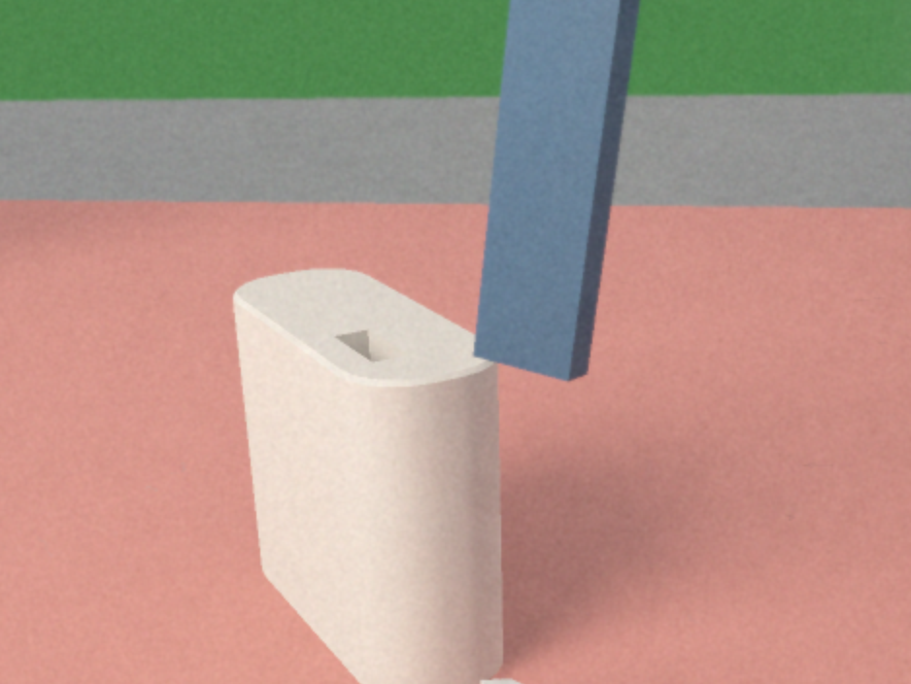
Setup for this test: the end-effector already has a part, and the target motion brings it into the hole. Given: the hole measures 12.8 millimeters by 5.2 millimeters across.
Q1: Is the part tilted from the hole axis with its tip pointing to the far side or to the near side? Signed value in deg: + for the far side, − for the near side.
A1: -3

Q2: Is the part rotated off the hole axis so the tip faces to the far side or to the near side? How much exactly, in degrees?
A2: near side, 3 degrees

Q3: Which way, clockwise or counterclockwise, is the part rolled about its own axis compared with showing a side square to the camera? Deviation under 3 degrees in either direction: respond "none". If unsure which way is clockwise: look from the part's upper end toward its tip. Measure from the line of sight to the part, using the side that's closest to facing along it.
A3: clockwise

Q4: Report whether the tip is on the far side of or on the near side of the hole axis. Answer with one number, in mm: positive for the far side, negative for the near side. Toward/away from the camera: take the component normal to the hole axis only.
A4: -38

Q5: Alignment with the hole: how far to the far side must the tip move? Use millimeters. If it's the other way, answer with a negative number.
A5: 38

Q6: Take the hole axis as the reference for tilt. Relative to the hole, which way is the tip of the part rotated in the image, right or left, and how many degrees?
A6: Left, 7 degrees

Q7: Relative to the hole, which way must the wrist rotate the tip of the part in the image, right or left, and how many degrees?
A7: Right, 7 degrees

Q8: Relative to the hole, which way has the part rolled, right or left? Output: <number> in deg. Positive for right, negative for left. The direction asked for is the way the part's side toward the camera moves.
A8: 29
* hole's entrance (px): (370, 345)
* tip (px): (529, 365)
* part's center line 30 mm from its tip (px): (566, 67)
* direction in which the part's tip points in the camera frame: [-0.09, 0.91, 0.41]
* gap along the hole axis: 10 mm
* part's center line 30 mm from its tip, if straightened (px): (528, 68)
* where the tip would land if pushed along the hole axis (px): (530, 448)
